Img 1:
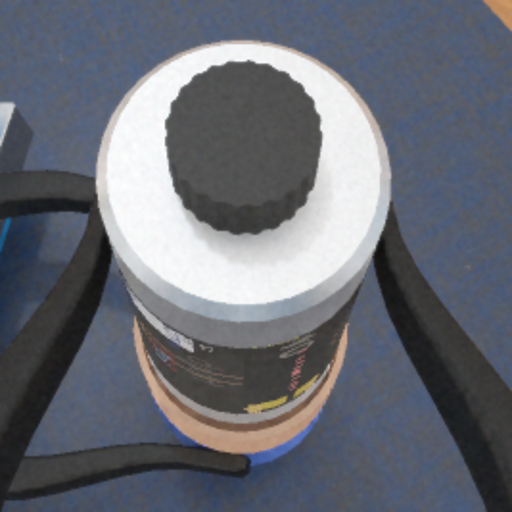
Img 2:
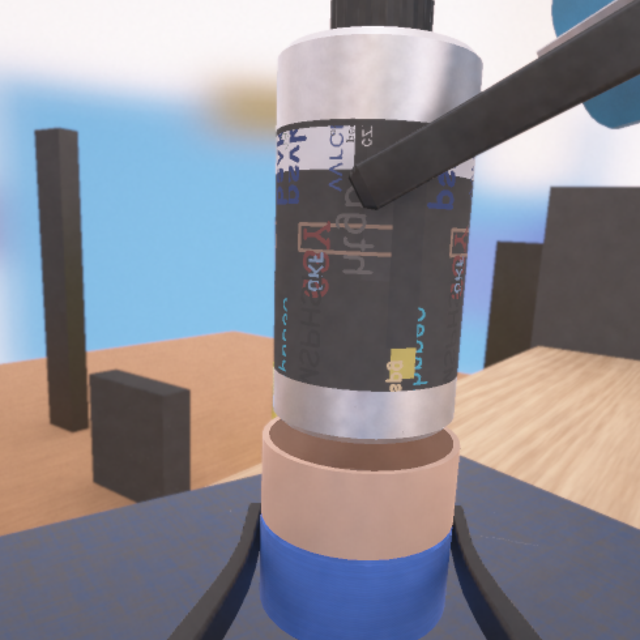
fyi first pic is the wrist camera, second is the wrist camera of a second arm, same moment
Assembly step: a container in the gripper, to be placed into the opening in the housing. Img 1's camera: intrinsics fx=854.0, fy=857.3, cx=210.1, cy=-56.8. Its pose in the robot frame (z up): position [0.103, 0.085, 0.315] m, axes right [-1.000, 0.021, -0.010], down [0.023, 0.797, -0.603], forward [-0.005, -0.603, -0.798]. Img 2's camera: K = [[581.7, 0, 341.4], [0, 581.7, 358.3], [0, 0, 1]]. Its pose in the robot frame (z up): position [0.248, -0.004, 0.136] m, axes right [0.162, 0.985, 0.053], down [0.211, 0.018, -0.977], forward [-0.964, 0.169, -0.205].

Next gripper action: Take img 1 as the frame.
It's lined up and straight, so slide it straight in.
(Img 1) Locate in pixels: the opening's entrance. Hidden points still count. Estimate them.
(240, 317)
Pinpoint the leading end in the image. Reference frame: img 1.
(240, 312)
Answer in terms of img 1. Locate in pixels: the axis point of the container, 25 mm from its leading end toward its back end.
(240, 282)
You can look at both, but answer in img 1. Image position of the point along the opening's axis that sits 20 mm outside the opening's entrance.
(240, 295)
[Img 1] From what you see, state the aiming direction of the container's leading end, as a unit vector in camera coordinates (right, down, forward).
[0.02, 0.62, 0.79]
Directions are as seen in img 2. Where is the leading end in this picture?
(362, 414)
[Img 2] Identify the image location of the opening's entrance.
(361, 433)
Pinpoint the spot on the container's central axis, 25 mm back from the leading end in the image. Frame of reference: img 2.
(367, 325)
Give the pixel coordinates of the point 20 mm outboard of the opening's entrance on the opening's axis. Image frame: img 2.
(365, 364)
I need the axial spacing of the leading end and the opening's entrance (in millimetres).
6
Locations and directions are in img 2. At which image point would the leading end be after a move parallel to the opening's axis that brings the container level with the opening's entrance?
(361, 433)
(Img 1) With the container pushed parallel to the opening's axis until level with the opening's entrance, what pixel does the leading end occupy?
(240, 318)
